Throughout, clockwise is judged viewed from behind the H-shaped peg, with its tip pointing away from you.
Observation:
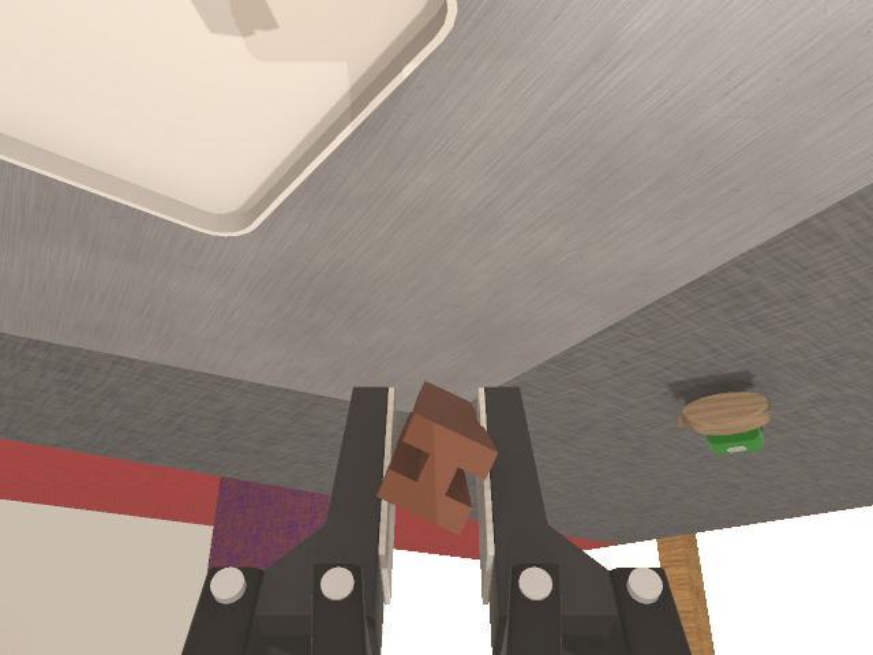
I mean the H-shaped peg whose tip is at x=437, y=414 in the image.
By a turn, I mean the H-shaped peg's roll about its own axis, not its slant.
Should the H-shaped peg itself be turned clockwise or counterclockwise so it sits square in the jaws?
counterclockwise
